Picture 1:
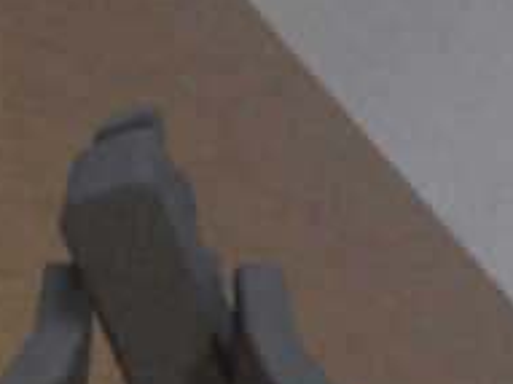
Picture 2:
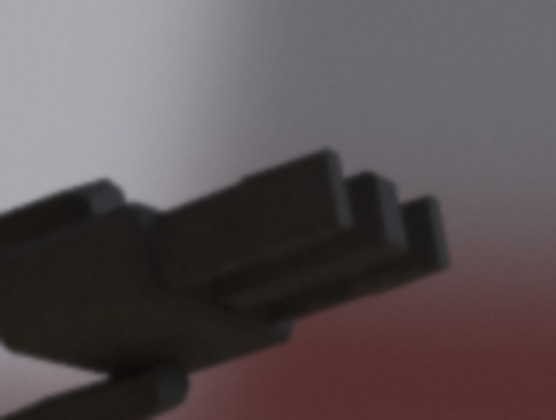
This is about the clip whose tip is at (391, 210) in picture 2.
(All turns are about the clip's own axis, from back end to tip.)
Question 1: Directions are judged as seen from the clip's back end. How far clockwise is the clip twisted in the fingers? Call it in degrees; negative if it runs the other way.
-22
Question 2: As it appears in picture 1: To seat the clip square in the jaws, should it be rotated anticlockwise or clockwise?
clockwise
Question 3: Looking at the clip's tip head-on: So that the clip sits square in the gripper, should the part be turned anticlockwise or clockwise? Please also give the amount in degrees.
anticlockwise, 22 deg
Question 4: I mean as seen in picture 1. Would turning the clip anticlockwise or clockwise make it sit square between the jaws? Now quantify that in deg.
clockwise, 22 deg
